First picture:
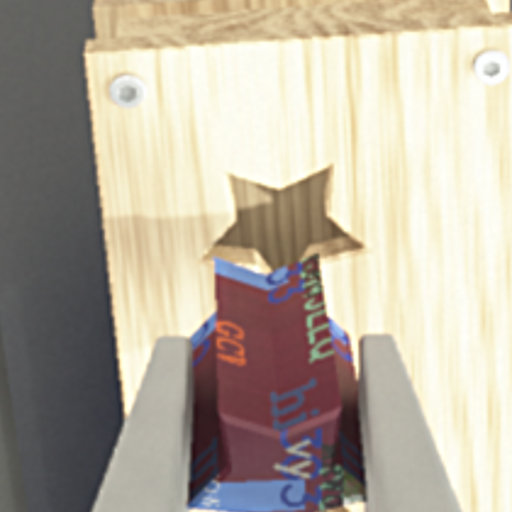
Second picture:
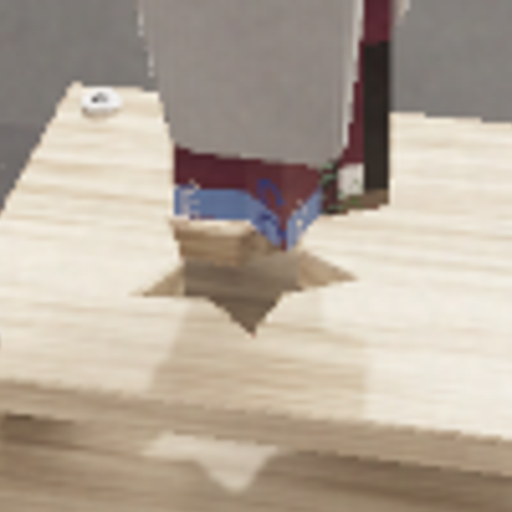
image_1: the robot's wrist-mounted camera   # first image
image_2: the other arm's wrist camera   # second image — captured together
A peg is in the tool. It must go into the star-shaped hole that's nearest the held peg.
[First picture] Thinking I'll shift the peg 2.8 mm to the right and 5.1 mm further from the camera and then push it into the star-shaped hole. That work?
No. That move goes the wrong way. Twist the peg 3 deg anticlockwise, as seen from its back end. Shift the peg 2.8 mm to the right and 5.1 mm nearer to the camera. Then slide it straight in.
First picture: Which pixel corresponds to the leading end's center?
(266,313)
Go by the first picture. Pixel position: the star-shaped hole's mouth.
(281,232)
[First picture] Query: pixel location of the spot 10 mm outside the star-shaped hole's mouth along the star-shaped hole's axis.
(284,274)
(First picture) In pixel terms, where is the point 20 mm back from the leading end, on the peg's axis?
(275,411)
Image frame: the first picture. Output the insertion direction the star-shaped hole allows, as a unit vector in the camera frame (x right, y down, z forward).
[-0.04, -0.34, 0.94]
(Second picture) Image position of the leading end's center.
(280,197)
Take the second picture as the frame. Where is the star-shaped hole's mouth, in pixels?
(242,266)
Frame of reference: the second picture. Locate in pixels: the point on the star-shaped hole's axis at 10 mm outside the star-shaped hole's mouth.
(240,189)
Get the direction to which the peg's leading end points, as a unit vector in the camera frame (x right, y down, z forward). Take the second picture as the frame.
[0.07, 0.78, 0.62]
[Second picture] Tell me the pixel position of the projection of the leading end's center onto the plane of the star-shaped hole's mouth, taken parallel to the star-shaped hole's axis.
(281,285)
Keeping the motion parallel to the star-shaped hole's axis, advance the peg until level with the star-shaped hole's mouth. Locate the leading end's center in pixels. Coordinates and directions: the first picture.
(264,264)
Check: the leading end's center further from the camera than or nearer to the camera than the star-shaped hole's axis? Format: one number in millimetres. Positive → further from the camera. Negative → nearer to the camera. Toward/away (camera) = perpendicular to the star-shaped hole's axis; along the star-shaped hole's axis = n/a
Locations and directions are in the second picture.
-3.9
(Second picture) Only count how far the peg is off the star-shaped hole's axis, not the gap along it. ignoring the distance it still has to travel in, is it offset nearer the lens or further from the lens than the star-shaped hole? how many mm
nearer the lens, 3.9 mm
